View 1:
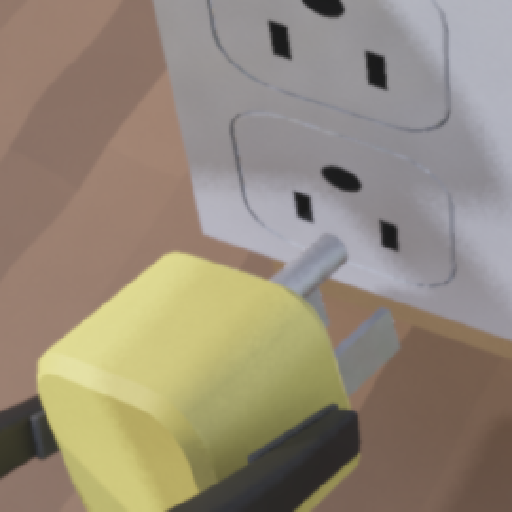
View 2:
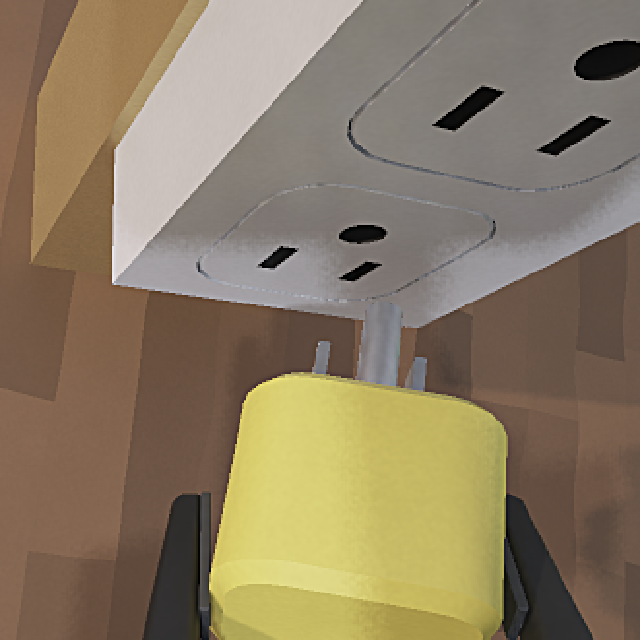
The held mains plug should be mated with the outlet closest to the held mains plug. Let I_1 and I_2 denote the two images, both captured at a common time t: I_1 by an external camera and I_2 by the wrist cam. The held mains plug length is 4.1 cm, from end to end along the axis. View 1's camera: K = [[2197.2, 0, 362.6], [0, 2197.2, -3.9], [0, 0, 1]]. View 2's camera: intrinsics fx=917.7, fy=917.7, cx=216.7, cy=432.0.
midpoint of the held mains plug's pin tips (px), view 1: (347, 283)
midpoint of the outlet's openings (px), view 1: (344, 201)
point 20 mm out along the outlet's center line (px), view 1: (283, 326)
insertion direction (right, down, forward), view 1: [0.39, -0.76, 0.53]
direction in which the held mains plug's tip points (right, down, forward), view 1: [0.63, -0.49, 0.60]
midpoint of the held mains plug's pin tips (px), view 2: (375, 338)
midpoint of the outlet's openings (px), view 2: (338, 251)
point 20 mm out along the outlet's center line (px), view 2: (342, 401)
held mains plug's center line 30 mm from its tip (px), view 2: (351, 549)
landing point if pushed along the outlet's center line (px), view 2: (372, 257)
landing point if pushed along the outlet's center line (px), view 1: (379, 214)
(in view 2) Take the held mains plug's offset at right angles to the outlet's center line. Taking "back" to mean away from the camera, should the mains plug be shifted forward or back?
forward
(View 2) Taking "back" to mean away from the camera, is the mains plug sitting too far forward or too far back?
too far back
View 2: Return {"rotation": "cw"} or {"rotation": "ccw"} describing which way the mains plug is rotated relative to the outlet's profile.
{"rotation": "ccw"}
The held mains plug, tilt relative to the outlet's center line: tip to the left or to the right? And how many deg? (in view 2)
right, 7.1°
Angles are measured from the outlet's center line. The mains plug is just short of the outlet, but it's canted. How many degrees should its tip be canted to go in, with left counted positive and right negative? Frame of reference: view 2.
+7.1°
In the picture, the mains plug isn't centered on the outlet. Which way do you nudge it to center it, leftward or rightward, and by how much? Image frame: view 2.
Leftward, 4 mm
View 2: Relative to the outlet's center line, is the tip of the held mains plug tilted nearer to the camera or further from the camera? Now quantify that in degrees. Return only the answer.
further, 20.2°
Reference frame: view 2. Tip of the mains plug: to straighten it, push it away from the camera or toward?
Toward
